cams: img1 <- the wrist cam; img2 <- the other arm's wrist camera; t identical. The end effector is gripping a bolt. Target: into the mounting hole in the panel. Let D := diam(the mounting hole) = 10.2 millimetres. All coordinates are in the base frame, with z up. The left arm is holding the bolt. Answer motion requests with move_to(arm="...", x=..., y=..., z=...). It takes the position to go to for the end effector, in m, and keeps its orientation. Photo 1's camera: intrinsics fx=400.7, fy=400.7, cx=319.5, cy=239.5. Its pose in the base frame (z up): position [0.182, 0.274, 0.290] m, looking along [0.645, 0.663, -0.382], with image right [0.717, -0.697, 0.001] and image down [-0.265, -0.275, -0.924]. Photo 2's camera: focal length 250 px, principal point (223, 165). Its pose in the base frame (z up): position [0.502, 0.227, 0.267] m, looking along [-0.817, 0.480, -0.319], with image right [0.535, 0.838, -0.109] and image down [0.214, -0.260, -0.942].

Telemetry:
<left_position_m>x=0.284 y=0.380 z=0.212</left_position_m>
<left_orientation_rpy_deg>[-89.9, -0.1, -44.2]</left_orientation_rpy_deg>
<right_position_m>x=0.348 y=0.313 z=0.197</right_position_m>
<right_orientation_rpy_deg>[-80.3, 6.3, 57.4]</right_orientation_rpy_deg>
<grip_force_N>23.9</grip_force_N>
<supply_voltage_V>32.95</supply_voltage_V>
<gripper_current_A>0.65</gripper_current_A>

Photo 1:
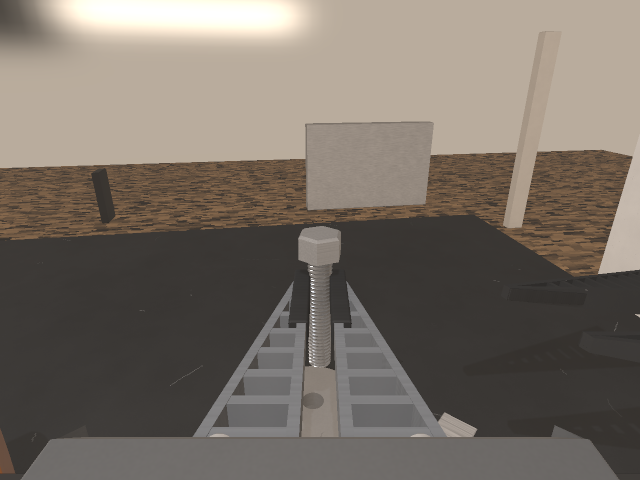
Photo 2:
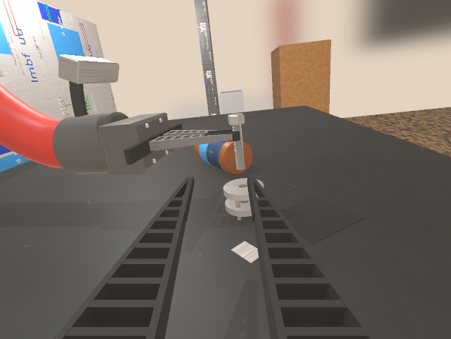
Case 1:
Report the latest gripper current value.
0.65 A
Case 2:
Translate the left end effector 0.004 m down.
move_to(arm="left", x=0.284, y=0.380, z=0.208)
